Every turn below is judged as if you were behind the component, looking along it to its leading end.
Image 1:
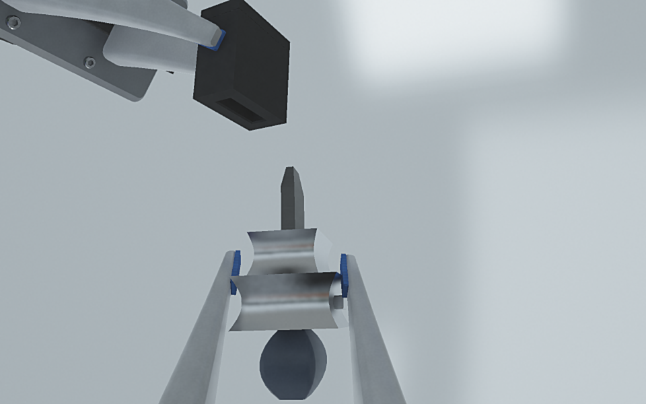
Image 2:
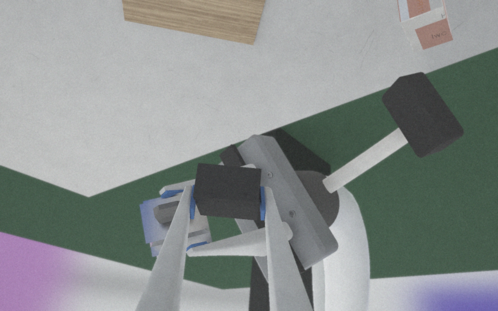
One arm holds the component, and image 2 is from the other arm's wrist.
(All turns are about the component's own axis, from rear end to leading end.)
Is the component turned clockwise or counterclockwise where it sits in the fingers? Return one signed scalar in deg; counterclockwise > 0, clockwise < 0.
13
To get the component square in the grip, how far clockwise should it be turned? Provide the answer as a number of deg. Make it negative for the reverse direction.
13
